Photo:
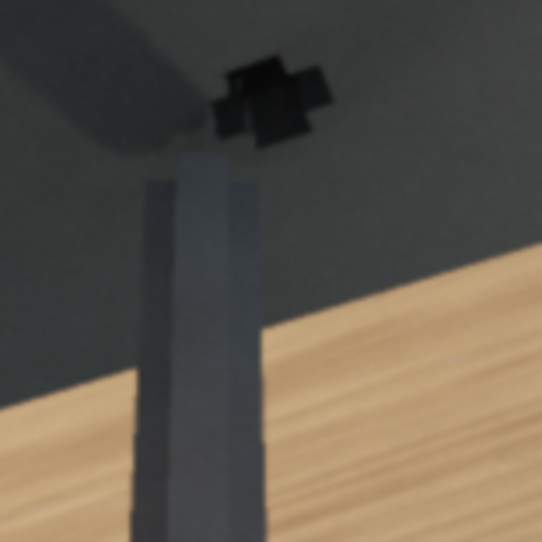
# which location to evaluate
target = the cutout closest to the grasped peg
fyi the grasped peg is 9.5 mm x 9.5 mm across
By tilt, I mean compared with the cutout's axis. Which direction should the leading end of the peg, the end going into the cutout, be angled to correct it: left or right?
left

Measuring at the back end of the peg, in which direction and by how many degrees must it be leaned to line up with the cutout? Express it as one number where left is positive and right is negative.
-5°

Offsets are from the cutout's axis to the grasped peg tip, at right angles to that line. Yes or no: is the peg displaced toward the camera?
No

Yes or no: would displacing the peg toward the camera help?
Yes

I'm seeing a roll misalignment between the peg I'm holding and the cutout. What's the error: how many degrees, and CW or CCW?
21° CW

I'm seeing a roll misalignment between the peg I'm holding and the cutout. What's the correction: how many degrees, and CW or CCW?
21° CCW

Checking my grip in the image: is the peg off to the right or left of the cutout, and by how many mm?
Left, 7 mm

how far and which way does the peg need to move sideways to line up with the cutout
7 mm right

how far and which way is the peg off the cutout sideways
7 mm left

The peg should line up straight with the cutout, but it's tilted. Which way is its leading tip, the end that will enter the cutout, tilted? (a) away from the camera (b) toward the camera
a

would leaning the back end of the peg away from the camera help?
yes

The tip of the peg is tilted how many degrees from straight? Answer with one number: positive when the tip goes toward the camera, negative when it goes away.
-20°
